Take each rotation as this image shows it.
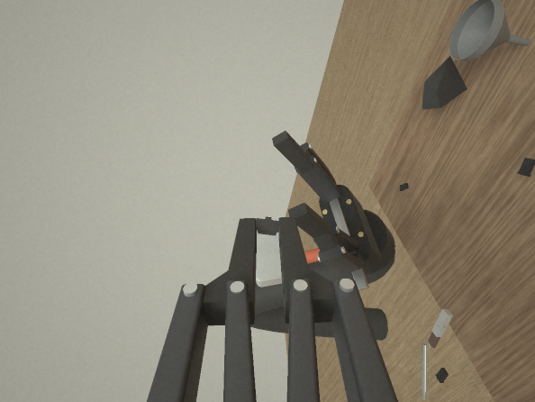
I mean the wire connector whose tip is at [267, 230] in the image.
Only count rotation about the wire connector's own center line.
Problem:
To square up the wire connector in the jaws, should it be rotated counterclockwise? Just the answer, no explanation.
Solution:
Yes
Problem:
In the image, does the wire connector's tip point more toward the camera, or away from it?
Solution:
Away
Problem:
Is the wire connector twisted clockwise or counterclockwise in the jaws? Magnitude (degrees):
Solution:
9 deg clockwise
